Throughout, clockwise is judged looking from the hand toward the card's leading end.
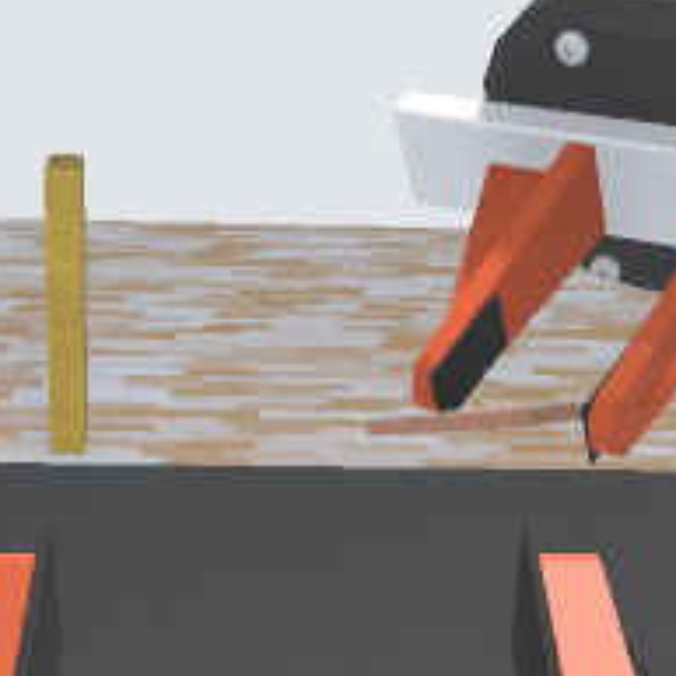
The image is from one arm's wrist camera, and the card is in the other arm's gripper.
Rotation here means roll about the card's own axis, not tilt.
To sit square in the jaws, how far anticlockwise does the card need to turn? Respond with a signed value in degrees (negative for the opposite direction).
+15
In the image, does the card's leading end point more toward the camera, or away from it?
toward
